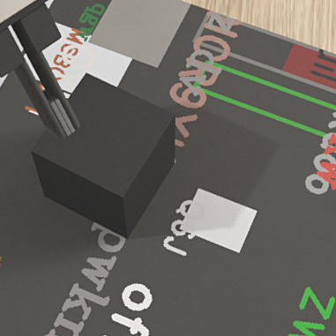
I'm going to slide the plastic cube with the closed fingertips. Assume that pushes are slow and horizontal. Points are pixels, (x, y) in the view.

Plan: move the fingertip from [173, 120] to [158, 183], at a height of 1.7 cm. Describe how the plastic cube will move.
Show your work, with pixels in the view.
In the view, it goes mostly down.
The center of mass is at [107, 157]. Projected to the push's height, it's at [108, 167].
The push's line passes right of the center of mass.
Pushing down, right of the center of mass, turns it clockwise.
Answer: It slides, and turns clockwise by about 20° (seen from above).
